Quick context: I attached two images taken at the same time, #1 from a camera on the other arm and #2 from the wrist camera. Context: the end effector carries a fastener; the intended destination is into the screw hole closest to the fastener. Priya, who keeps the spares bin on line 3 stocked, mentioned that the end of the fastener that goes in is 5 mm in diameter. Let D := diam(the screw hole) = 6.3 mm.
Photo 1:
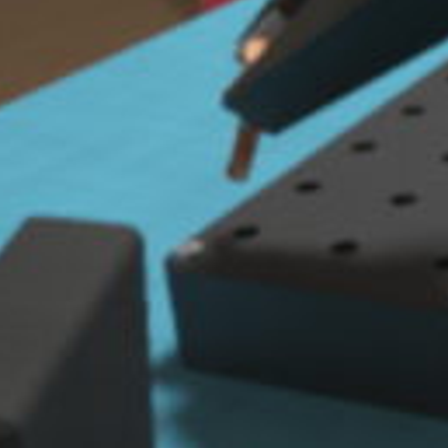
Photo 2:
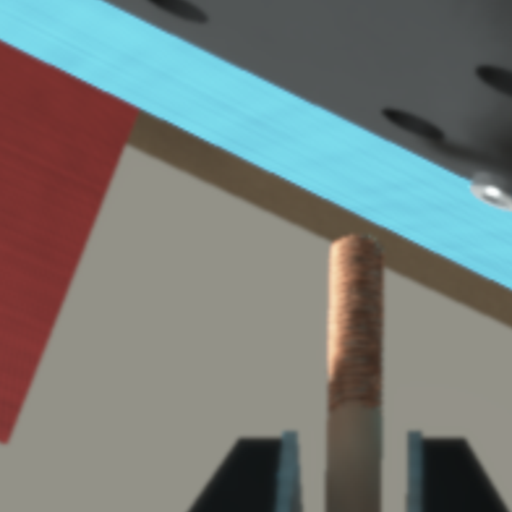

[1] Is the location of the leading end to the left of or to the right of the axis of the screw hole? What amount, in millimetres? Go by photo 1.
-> 0.1 mm right

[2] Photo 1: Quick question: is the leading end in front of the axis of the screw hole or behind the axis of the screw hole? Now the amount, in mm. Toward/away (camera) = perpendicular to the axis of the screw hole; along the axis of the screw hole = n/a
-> 0.6 mm behind

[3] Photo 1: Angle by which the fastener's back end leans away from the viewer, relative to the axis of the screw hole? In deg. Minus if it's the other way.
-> -27

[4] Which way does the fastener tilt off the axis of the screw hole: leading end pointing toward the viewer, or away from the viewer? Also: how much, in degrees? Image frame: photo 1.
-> 27 deg away

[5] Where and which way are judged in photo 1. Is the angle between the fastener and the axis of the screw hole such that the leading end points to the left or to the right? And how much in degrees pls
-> 16 deg left

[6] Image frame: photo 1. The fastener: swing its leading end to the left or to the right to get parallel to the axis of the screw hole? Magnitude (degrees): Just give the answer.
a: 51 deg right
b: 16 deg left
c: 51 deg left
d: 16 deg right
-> d
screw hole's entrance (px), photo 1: (245, 232)
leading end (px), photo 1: (237, 174)
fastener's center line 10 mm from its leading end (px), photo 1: (246, 140)
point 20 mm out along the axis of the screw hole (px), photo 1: (231, 141)
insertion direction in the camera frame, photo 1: [0.07, 0.93, 0.37]
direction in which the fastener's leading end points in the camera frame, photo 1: [-0.31, 0.68, 0.66]
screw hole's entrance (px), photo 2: (413, 124)
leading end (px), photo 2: (357, 249)
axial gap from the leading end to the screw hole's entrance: 12.7 mm
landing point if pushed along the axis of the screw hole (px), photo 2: (407, 122)
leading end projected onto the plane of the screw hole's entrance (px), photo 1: (245, 231)

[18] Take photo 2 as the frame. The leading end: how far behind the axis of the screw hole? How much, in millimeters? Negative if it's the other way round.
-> 0.2

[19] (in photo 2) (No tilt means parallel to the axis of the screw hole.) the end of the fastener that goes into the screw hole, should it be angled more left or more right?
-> right

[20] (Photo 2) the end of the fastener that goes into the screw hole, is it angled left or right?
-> left
